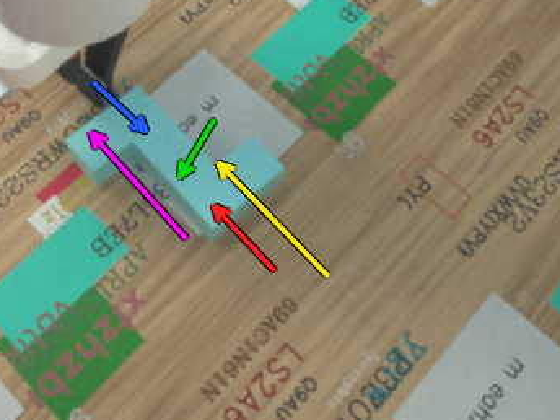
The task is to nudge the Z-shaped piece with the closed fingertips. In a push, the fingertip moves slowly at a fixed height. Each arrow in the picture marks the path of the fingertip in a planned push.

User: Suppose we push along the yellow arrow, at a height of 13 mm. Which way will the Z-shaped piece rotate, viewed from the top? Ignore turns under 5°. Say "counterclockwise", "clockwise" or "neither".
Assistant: counterclockwise
